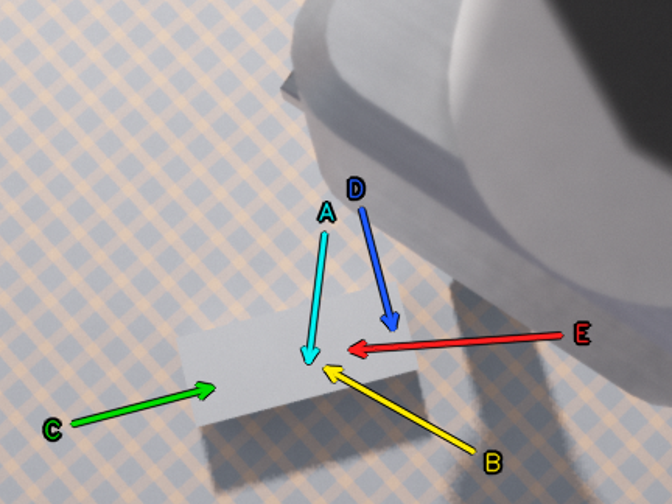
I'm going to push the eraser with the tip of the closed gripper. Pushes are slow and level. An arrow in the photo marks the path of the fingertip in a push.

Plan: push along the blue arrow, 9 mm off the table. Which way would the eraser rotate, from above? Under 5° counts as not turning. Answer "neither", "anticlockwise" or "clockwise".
clockwise
